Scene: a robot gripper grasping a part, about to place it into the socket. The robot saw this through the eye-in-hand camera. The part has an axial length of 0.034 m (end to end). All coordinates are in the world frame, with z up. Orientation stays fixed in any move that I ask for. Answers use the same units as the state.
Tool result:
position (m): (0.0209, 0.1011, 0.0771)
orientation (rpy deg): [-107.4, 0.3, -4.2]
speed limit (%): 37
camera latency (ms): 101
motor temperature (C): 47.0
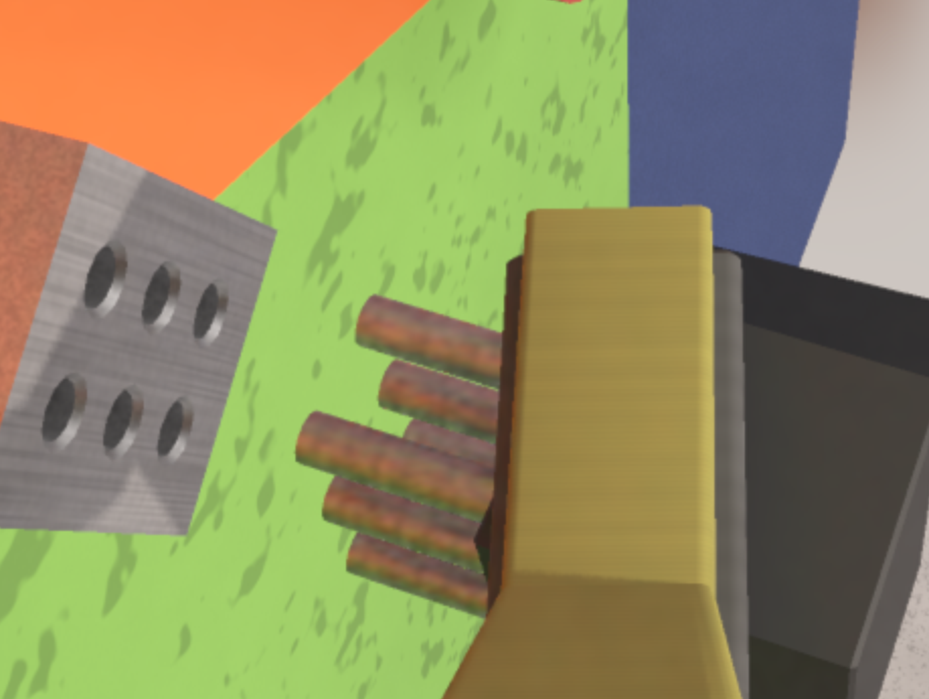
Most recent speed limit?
37%
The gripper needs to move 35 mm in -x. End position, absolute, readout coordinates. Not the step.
(-0.0141, 0.1011, 0.0771)
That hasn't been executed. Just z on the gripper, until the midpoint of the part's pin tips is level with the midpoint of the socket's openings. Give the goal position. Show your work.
Now at (0.0209, 0.1011, 0.0771)
Move by (0.0000, 0.0000, -0.0149)
x: 0.0209 + 0.0000 = 0.0209
y: 0.1011 + 0.0000 = 0.1011
z: 0.0771 - 0.0149 = 0.0622
So: (0.0209, 0.1011, 0.0622)
